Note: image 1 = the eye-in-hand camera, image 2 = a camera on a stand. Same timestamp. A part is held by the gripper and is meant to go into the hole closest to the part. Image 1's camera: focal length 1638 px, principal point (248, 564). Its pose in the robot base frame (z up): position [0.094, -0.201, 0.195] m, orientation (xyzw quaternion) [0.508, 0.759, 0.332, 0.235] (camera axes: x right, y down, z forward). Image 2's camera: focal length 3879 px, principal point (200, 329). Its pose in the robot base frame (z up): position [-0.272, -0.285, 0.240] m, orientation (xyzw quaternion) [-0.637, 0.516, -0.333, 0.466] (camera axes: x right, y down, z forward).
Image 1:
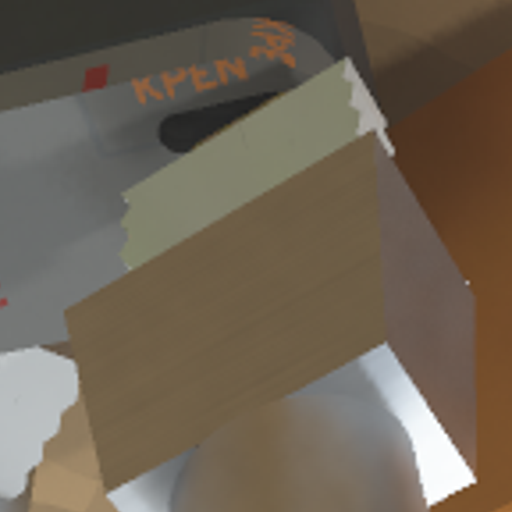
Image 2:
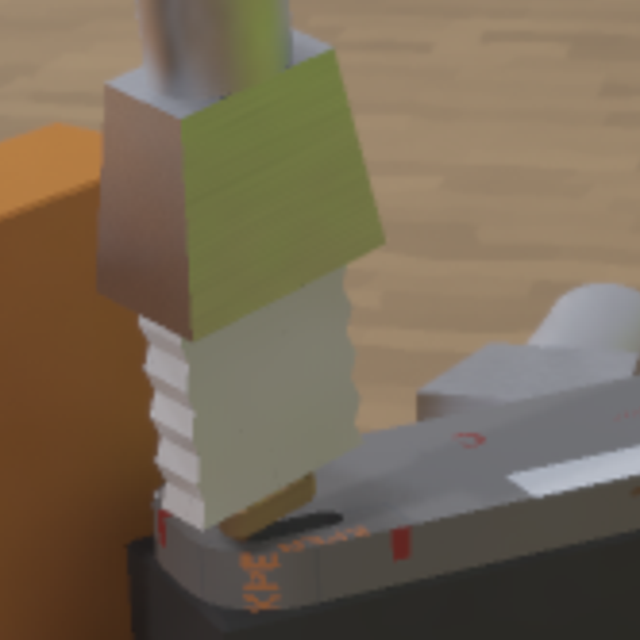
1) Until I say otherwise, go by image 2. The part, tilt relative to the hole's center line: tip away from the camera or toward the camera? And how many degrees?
away, 10.5 degrees
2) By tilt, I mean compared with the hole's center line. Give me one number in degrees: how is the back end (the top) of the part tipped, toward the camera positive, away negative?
+10.5°
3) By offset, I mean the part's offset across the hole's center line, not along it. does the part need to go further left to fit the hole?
no
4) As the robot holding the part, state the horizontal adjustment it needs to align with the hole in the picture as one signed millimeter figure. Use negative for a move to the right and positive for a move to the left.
-2.5 mm
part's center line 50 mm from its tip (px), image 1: (277, 371)
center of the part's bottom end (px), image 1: (249, 135)
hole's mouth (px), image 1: (227, 123)
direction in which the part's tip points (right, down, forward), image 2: [0.10, 0.86, 0.51]
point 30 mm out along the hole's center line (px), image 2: (276, 318)
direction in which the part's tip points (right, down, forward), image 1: [-0.05, -0.61, 0.79]
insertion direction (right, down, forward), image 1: [0.02, -0.74, 0.67]
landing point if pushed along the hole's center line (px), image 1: (250, 123)
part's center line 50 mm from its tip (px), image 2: (232, 187)
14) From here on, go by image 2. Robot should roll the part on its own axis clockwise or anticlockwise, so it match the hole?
clockwise
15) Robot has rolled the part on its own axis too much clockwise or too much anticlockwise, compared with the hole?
anticlockwise
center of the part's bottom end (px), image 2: (268, 512)
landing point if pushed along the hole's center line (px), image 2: (268, 529)
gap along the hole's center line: 2.4 mm
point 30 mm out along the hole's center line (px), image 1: (218, 292)
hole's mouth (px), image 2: (287, 527)
